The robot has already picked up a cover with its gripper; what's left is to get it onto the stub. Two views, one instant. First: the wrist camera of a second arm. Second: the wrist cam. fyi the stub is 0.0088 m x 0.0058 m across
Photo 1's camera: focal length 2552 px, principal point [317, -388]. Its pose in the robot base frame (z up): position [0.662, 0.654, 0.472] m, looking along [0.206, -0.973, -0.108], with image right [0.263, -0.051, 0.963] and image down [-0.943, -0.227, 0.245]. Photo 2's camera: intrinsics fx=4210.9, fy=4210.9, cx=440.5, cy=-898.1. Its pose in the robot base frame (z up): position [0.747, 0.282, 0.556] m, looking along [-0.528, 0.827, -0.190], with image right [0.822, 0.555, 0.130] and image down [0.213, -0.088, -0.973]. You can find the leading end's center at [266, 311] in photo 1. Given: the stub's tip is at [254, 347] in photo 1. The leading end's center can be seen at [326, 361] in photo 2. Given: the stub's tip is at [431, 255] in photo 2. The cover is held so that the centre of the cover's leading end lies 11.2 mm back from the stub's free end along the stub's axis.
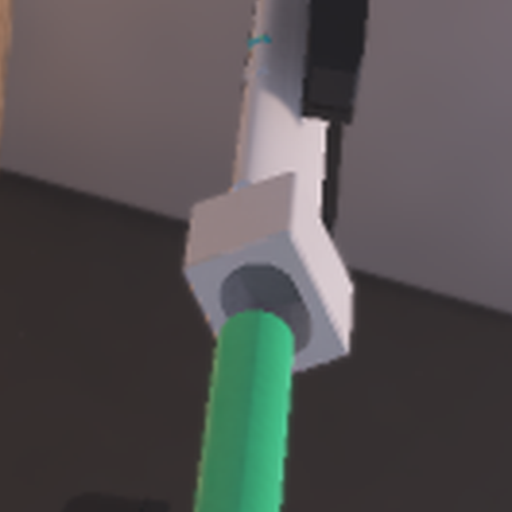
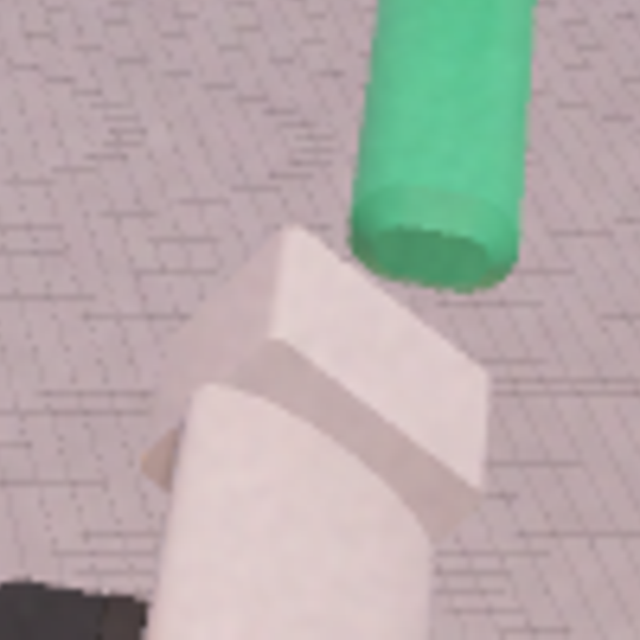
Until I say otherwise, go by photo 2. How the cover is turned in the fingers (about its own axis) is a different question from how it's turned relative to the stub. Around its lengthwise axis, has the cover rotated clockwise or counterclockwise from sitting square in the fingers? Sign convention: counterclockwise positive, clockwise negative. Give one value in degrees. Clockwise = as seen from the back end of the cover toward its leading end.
-31
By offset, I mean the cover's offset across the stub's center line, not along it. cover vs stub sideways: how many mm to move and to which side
4.5 mm, right
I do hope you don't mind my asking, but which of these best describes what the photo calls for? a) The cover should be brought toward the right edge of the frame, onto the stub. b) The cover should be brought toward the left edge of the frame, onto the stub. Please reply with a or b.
a
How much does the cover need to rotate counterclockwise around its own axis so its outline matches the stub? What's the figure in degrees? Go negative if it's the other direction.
+31
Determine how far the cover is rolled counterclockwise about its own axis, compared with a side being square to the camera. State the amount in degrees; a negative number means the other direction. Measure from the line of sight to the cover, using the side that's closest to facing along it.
-34
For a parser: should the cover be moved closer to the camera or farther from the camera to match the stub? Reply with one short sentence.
It should be moved farther from the camera.
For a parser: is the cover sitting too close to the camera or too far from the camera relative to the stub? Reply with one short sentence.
It is too close to the camera.
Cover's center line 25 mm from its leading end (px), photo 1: [283, 148]
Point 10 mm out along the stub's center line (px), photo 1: [262, 272]
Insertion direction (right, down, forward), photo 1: [-0.04, 0.34, -0.94]
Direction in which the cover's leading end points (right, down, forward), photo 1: [-0.04, 0.34, -0.94]
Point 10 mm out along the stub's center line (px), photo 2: [419, 378]
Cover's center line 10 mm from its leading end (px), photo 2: [308, 496]
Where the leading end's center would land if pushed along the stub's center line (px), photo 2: [345, 224]
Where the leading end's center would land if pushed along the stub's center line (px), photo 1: [257, 398]
